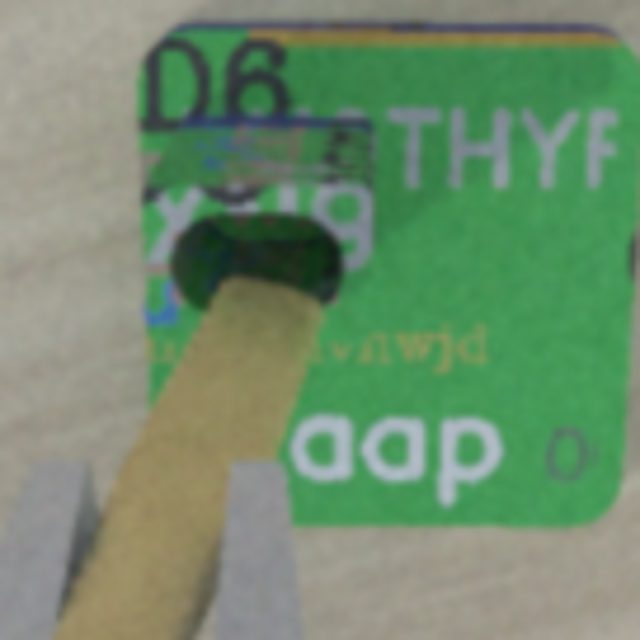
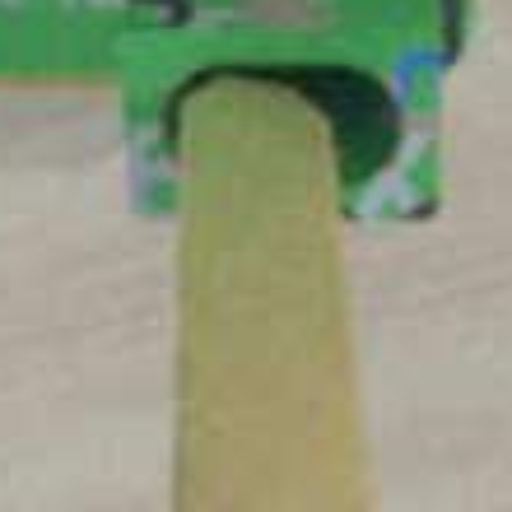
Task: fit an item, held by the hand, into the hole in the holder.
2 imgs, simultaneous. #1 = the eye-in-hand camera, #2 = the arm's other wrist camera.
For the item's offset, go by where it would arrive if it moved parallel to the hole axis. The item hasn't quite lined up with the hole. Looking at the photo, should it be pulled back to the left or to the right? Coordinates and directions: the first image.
It should be pulled back to the left.
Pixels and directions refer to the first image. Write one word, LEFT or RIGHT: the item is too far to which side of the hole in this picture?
RIGHT
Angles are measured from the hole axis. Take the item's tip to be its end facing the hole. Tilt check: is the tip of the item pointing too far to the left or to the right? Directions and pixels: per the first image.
right
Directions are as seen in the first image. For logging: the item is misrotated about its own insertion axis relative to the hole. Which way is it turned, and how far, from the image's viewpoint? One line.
clockwise 15 degrees
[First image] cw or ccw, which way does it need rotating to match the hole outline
ccw
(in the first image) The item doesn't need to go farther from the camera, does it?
No, it doesn't.
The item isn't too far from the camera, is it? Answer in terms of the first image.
Yes, it is.
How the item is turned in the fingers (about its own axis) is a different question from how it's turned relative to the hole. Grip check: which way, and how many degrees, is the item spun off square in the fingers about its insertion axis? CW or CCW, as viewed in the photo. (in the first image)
CW 15°
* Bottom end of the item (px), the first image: x=275, y=296
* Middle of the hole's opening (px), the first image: x=257, y=265
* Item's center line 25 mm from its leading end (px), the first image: x=243, y=367
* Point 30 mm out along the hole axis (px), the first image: x=236, y=350
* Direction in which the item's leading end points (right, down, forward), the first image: [0.08, -0.34, 0.94]
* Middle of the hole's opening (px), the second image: x=281, y=127
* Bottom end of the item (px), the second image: x=254, y=96
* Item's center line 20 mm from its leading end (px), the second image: x=261, y=243
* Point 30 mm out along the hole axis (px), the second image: x=266, y=367
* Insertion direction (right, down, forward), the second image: [0.06, -0.52, 0.85]
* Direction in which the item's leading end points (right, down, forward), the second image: [-0.01, -0.53, 0.85]
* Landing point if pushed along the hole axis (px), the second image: x=255, y=92
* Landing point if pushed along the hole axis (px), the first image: x=275, y=294
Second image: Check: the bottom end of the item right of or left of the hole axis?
Left
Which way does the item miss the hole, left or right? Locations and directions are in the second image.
left
